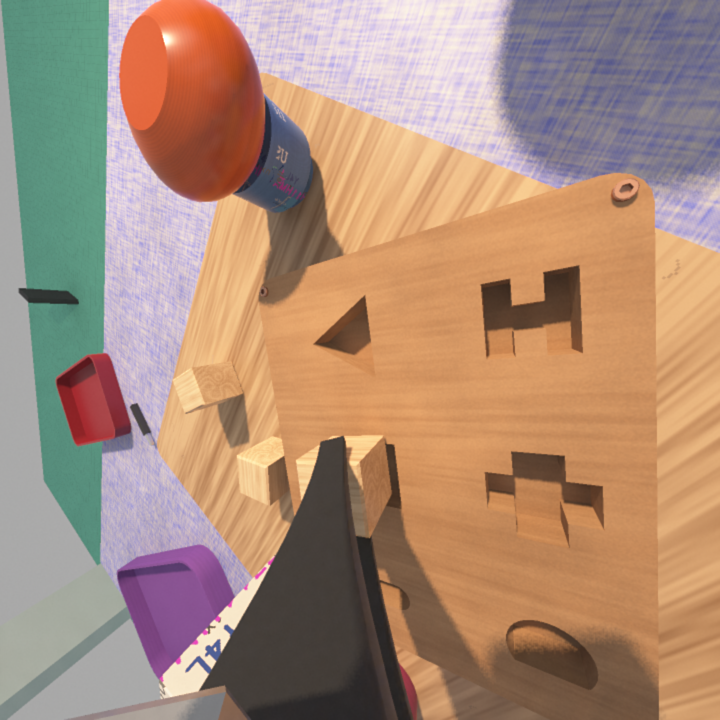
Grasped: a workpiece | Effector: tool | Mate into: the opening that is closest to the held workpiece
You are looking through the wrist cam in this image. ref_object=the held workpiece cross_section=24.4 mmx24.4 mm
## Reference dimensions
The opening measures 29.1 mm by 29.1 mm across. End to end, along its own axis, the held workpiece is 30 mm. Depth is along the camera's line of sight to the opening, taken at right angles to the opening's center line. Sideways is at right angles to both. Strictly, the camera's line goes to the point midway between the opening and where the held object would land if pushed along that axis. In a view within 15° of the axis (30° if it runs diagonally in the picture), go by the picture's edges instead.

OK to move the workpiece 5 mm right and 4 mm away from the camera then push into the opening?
No. Tilt the workpiece's tail end 8 degrees away from the camera, pivoting on its leading end. Roll it 3 degrees clockwise, as seen from its tail end. Then make that move, and push it straight in.

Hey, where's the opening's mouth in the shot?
x=367, y=472

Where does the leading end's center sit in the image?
x=361, y=462

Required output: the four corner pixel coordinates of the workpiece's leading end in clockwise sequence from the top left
x=335, y=437, x=382, y=436, x=389, y=490, x=341, y=486

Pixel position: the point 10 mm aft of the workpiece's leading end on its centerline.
x=352, y=472

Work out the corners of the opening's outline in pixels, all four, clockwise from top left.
x=335, y=439, x=394, y=444, x=402, y=509, x=343, y=496

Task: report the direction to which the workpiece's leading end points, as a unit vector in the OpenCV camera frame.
[0.39, -0.05, 0.92]

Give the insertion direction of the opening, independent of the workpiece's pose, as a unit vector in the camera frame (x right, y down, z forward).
[0.47, -0.16, 0.87]

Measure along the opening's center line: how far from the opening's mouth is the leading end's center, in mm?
3 mm

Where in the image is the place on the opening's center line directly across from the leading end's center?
x=364, y=475

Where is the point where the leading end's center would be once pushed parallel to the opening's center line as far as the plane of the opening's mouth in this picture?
x=364, y=459

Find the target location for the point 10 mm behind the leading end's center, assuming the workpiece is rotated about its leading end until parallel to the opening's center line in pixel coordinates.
x=350, y=474
